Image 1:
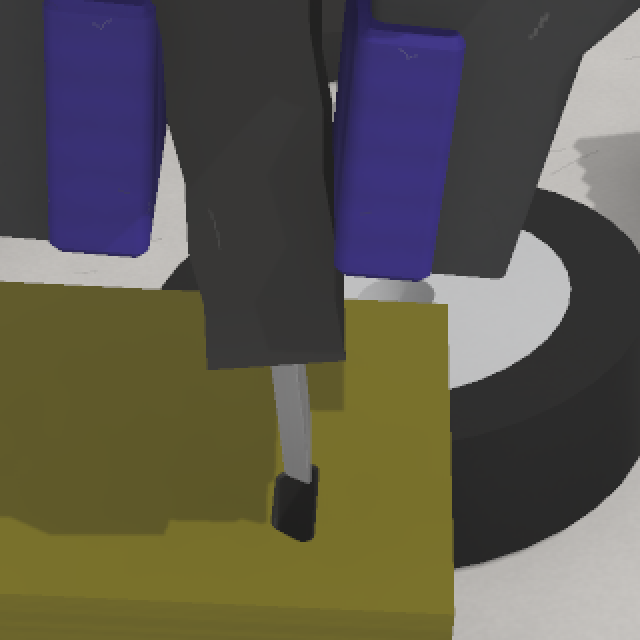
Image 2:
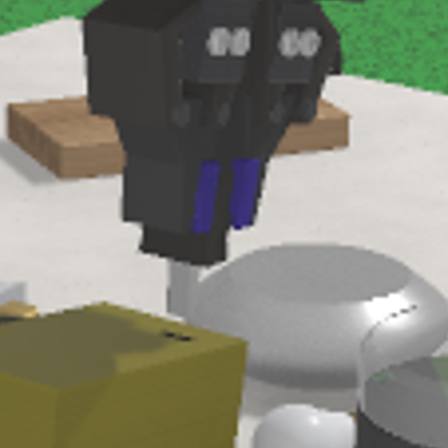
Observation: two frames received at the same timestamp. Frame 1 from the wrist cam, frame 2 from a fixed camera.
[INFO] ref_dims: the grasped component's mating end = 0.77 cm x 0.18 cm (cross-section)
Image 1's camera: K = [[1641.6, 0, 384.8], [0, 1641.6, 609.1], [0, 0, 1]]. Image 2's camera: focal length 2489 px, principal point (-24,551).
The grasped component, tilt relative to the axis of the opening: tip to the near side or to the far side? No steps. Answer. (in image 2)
far side

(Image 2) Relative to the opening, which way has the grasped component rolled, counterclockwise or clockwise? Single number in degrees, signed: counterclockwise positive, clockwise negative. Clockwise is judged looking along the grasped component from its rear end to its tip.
3

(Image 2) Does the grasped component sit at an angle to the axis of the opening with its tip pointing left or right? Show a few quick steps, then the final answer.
Tip at (179,315)
10 mm back along its center line: (182,270)
If it were straight, that would be at (184,269)
The difference has a component of 2.3 px left
At about 4.73 px/mm, that's 2.3 / 4.73 = 0.5 mm
Its rear end leans asin(0.5 / 10) = 3° that way, so its tip points right
Answer: right
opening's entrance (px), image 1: (295,501)
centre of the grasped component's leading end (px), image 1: (298,451)
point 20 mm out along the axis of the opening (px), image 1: (298,258)
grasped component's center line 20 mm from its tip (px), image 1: (267,196)
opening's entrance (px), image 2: (175,336)
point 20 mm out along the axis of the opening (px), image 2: (186,244)
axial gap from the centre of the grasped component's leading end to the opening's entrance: 4.6 mm
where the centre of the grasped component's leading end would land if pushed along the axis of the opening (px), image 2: (176,336)
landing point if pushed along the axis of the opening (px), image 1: (297,502)

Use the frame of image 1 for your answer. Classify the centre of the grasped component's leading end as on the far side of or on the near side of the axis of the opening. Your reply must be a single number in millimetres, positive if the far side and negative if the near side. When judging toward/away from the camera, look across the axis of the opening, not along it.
-0.2
